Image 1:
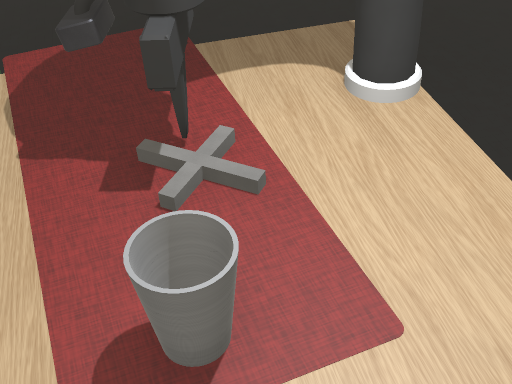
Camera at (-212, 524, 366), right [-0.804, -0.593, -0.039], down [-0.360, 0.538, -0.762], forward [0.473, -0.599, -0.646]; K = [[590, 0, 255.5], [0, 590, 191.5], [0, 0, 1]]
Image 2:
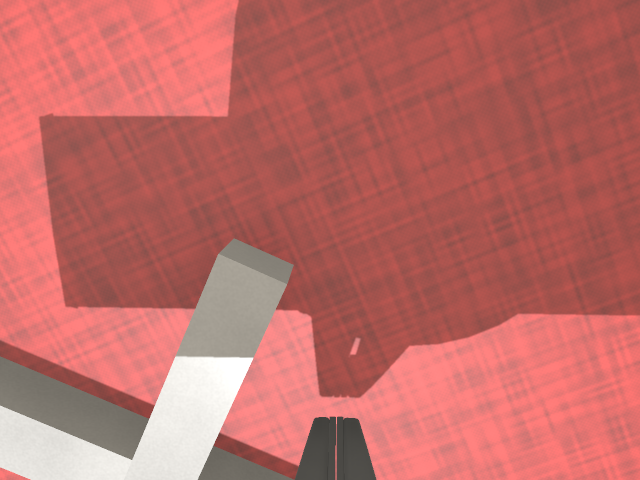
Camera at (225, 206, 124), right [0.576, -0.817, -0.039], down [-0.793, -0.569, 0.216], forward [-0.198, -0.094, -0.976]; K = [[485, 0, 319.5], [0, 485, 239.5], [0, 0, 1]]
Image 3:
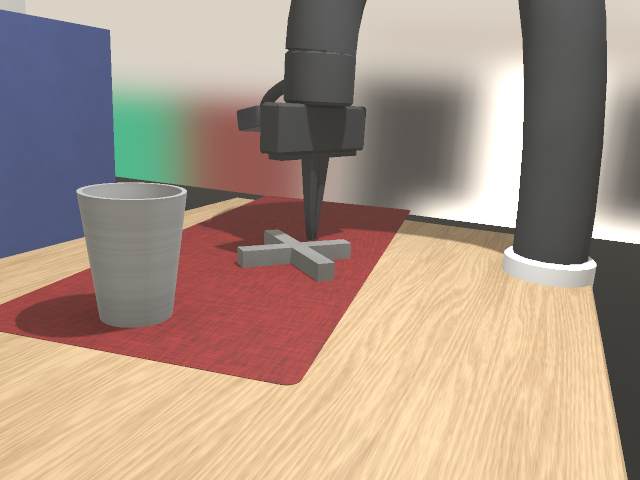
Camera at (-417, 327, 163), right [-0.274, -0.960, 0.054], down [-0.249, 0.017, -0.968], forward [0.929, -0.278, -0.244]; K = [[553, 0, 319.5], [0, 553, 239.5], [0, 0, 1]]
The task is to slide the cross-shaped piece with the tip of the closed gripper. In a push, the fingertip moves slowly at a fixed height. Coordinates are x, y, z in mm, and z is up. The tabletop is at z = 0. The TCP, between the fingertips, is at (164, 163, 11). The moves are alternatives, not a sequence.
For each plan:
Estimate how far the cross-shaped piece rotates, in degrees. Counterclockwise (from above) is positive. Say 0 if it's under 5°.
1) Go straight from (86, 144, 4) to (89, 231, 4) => -47
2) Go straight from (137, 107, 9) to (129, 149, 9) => 0
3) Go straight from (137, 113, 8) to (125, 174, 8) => 0
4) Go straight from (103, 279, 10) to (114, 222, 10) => 0
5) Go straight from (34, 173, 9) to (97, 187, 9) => 0
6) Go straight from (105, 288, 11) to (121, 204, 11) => 0
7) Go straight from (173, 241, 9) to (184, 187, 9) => -20
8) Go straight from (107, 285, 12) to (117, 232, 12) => 0
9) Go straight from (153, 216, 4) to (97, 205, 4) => 27
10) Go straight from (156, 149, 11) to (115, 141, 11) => -22
